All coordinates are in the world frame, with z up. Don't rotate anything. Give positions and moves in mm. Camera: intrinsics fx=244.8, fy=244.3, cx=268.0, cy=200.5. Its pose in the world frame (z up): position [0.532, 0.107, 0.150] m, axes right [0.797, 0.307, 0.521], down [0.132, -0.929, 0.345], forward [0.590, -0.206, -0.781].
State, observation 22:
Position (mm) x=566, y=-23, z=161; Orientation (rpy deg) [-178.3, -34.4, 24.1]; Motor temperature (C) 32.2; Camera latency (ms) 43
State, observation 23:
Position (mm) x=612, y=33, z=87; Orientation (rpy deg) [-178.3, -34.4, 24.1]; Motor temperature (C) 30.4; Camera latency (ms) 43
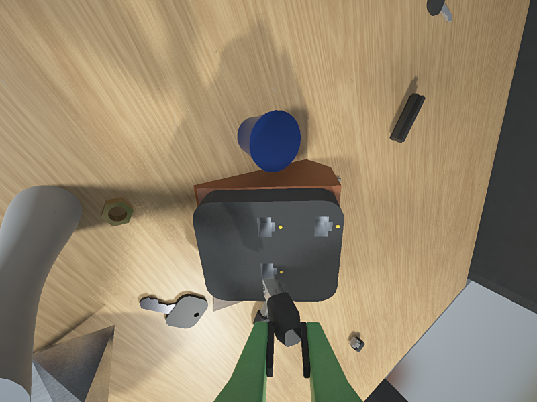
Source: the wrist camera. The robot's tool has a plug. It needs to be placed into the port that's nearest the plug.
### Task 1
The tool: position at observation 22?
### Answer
x=566, y=-23, z=161

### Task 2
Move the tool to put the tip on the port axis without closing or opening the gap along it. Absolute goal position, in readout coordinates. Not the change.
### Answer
x=611, y=31, z=86
